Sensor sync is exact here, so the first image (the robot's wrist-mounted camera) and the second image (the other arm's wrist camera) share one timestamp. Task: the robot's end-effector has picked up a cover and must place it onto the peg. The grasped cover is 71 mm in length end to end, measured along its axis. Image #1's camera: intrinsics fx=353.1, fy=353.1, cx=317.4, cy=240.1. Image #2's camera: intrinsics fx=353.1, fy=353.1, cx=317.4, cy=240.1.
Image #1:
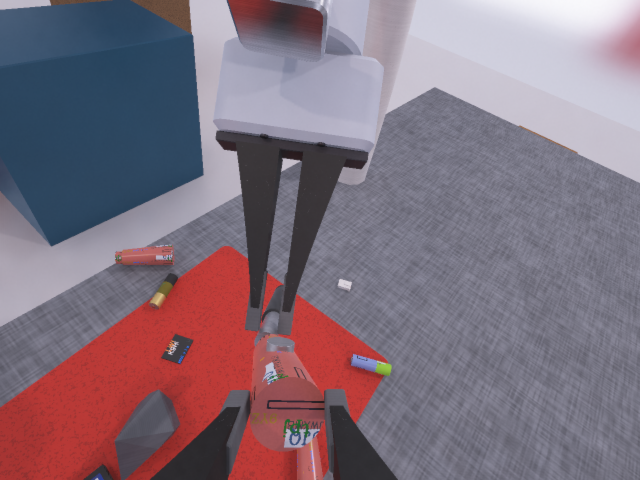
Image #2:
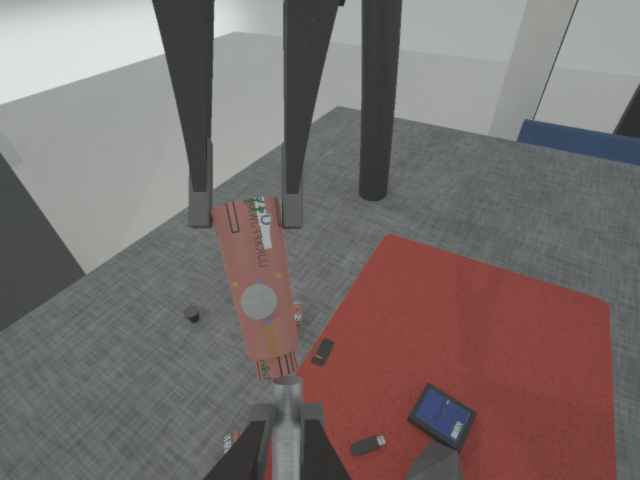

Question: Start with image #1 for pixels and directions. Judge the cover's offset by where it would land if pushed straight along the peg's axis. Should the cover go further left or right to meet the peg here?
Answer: left
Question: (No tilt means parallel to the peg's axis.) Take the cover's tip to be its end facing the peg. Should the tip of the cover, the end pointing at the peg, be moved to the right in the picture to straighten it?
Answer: Yes
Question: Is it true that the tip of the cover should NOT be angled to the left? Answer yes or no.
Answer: yes
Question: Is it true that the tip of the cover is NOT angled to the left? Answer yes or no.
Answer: no
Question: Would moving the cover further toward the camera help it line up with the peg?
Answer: Yes
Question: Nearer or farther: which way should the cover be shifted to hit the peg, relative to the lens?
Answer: Nearer
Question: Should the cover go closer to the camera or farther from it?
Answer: Closer
